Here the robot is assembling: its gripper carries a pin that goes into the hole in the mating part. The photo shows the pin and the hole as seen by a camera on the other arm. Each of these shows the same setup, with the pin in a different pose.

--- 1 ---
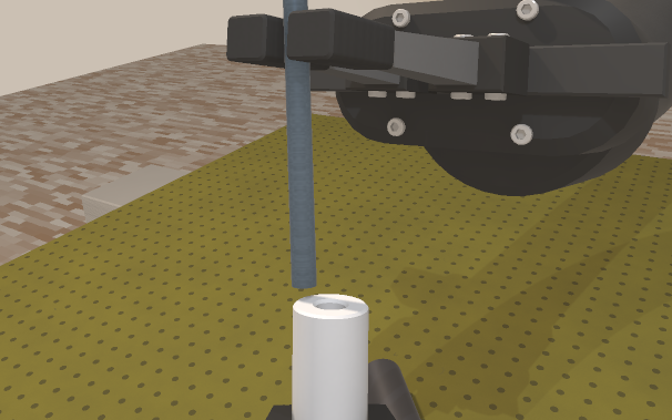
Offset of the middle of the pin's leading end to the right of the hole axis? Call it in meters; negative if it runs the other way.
-0.0043
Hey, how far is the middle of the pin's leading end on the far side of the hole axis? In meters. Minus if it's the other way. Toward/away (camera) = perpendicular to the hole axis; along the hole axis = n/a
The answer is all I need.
0.0031
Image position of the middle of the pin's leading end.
(304, 285)
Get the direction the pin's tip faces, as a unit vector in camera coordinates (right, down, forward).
[0.03, 1.00, -0.03]
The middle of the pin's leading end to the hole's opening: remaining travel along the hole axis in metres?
0.0021 m

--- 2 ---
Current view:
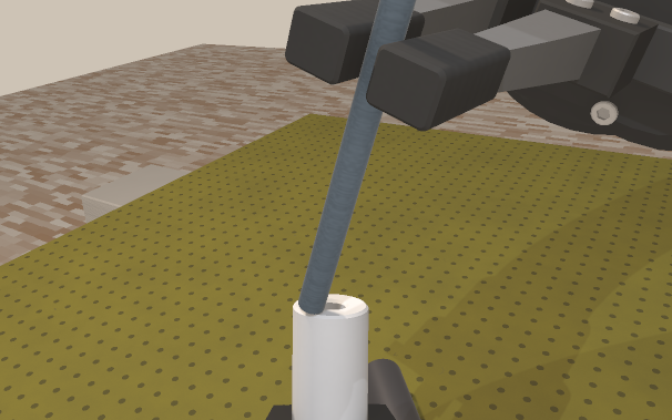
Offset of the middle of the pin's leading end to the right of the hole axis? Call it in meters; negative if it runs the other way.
-0.0030
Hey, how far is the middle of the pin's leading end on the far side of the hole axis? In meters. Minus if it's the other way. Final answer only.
-0.0039
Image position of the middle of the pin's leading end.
(311, 304)
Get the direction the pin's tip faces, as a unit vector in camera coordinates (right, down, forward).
[-0.21, 0.88, 0.42]
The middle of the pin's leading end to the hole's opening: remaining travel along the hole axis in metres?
0.0011 m

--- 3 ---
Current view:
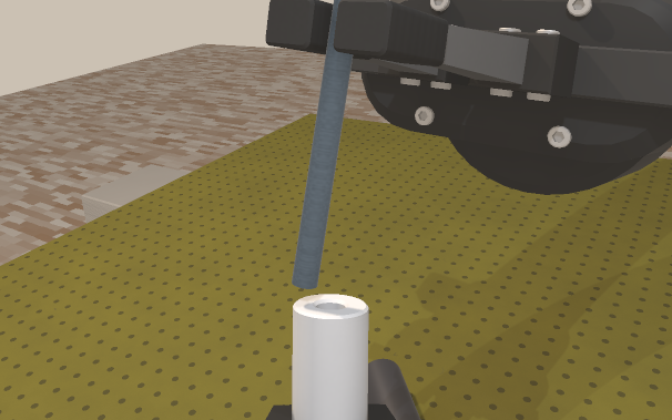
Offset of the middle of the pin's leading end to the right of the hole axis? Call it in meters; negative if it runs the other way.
-0.0042
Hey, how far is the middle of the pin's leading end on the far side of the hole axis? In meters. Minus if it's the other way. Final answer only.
-0.0002
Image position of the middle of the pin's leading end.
(304, 283)
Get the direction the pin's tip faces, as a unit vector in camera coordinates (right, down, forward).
[-0.15, 0.98, 0.09]
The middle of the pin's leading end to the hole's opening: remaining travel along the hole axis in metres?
0.0033 m

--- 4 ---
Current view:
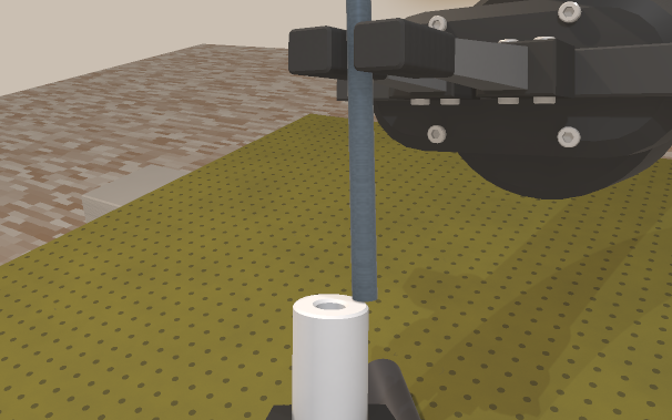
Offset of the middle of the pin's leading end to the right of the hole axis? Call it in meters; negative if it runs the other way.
0.0055
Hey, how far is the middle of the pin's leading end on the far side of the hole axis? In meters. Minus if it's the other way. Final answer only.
0.0030
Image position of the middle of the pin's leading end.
(364, 298)
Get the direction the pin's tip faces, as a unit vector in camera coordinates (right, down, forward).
[0.02, 1.00, -0.03]
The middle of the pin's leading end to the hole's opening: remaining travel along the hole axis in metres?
0.0002 m

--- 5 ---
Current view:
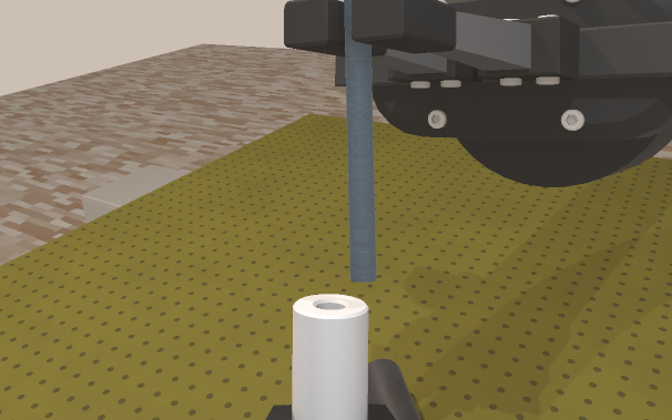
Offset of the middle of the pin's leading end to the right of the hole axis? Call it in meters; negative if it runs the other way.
0.0051
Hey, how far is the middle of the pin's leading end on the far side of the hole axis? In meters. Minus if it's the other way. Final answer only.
-0.0006
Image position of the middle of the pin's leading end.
(363, 279)
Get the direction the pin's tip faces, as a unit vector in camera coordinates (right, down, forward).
[0.02, 1.00, -0.03]
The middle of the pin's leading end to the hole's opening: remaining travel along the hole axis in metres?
0.0043 m

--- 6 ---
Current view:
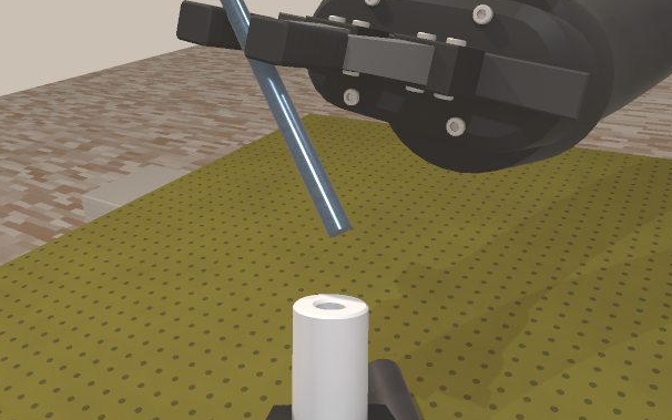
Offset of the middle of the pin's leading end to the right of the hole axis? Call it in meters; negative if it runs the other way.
0.0015
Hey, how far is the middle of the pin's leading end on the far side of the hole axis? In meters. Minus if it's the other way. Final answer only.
0.0018
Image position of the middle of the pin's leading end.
(340, 231)
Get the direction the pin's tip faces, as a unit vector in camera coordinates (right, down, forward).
[0.41, 0.83, -0.37]
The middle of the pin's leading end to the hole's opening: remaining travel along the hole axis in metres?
0.0112 m
